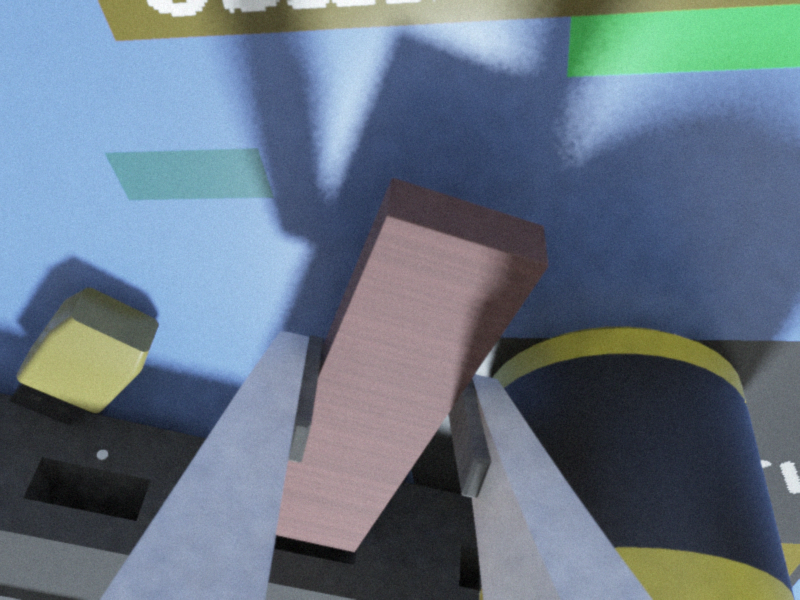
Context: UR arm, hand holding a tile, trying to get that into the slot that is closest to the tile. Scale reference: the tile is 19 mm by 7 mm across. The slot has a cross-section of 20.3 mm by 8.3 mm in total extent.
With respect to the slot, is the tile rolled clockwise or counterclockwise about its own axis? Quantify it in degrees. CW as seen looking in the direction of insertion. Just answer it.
Counterclockwise, 1 degree

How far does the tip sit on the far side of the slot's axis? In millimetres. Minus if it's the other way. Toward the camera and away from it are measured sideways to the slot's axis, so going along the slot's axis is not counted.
-1.0

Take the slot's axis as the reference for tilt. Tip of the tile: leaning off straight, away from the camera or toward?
Toward

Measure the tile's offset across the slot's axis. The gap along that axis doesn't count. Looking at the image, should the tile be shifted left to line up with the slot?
No

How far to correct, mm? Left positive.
-0.7 mm

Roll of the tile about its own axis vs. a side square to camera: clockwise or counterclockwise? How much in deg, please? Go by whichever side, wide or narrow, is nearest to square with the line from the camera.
Counterclockwise, 18 degrees
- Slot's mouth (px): [306, 533]
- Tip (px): [307, 523]
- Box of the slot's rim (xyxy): [249, 502, 360, 565]
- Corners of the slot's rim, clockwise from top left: [259, 502], [360, 524], [354, 565], [249, 544]
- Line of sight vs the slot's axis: 22 degrees
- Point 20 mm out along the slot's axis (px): [325, 492]
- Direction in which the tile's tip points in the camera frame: [-0.32, 0.65, 0.68]
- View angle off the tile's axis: 28 degrees
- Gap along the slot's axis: 6.7 mm
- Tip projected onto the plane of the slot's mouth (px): [301, 536]
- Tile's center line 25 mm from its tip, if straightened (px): [333, 465]
